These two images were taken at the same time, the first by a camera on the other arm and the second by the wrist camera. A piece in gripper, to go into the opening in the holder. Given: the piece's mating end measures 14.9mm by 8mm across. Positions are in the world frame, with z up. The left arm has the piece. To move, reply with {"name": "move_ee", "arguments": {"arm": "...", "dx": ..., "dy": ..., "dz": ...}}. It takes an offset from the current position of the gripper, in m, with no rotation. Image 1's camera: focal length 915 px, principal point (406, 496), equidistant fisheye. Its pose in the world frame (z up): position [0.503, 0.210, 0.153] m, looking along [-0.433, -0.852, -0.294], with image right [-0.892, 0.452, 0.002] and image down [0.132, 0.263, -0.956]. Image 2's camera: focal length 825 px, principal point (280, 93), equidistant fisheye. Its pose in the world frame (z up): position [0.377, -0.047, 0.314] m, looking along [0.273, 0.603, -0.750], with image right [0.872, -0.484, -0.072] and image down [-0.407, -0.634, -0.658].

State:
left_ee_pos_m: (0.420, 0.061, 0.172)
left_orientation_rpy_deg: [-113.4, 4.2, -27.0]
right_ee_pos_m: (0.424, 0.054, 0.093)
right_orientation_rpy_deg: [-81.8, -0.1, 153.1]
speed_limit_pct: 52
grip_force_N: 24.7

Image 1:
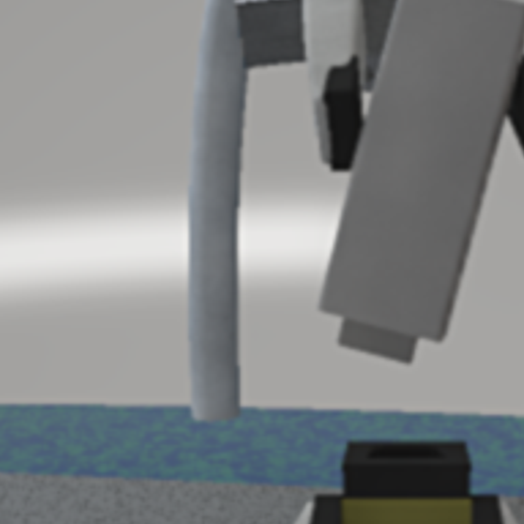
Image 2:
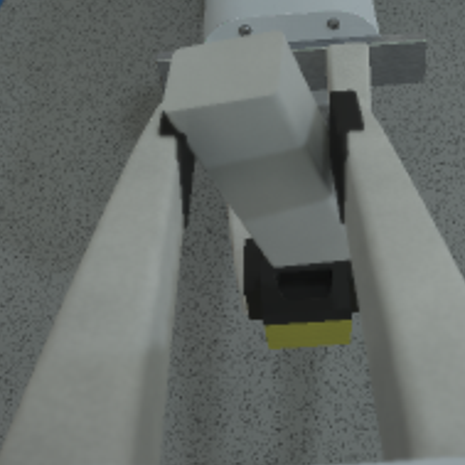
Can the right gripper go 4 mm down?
{"name": "move_ee", "arguments": {"arm": "right", "dx": 0.000, "dy": 0.000, "dz": -0.004}}

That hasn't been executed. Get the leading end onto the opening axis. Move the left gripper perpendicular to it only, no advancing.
{"name": "move_ee", "arguments": {"arm": "left", "dx": -0.005, "dy": 0.003, "dz": 0.000}}
